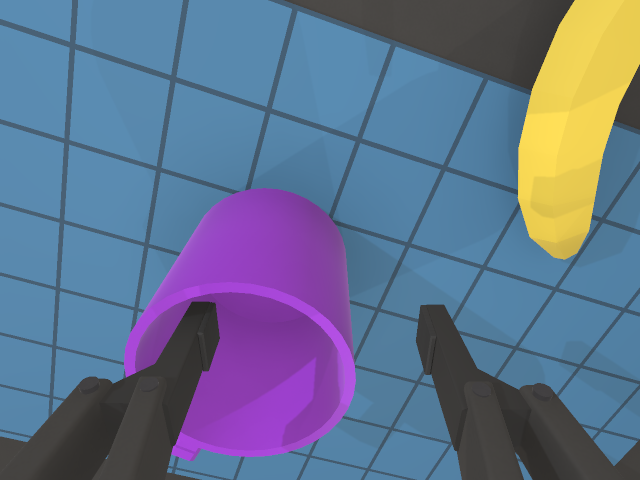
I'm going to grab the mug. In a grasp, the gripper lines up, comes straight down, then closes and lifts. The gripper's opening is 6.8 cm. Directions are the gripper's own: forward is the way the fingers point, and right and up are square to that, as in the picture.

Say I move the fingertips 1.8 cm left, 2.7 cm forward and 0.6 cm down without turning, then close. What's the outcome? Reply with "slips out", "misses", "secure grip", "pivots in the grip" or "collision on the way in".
collision on the way in

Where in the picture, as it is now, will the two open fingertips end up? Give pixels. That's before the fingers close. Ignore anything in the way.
[189, 291] and [358, 293]

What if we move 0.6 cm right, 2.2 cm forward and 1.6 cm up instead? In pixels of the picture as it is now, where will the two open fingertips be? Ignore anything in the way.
[243, 250] and [428, 252]

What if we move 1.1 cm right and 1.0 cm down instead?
[252, 344] and [446, 347]

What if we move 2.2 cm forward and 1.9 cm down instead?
[234, 323] and [402, 326]

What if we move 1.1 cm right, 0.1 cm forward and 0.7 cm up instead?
[249, 302] and [452, 305]

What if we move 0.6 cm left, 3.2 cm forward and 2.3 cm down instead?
[225, 317] and [384, 319]

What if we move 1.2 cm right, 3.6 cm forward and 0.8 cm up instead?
[265, 250] and [434, 252]

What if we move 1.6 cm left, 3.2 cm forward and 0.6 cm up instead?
[194, 258] and [364, 260]

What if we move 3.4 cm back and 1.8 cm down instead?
[198, 442] and [432, 446]
